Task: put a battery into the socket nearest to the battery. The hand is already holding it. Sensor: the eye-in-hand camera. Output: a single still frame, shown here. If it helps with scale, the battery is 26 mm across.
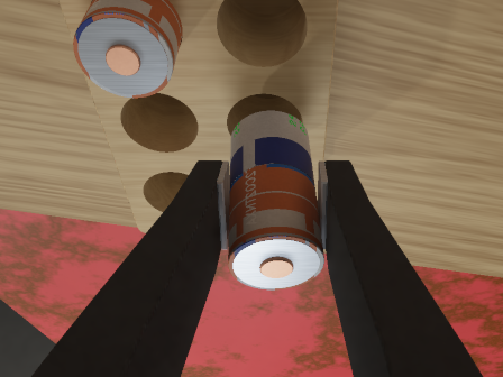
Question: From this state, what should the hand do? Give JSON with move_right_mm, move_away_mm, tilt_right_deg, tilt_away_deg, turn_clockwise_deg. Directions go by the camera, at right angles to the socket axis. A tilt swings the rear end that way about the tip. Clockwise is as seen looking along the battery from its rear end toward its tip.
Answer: {"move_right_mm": -1.9, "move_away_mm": 0.8, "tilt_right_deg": -4, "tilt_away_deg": 0, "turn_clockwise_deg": 0}
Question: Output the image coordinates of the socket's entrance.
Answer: (264, 125)
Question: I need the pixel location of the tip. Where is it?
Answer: (269, 140)
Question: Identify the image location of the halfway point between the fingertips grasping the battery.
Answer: (274, 193)
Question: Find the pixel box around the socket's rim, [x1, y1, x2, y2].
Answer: [226, 94, 302, 153]
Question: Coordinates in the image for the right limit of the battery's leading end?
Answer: (308, 141)
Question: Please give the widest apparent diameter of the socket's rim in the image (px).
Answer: 76 px
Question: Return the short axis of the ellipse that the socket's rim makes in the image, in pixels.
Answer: 59 px
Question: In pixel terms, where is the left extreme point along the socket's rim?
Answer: (226, 123)
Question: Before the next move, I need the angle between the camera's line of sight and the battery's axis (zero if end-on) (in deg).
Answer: 42°
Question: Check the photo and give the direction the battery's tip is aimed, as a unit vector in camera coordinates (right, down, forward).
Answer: [-0.06, -0.76, 0.65]
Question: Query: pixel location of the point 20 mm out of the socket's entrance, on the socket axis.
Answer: (262, 165)
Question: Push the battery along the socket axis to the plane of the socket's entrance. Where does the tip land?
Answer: (270, 123)
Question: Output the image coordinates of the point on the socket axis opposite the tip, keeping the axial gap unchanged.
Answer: (264, 142)
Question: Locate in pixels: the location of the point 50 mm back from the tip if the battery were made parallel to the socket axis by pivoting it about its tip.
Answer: (265, 265)
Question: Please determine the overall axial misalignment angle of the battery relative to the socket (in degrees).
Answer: 4°
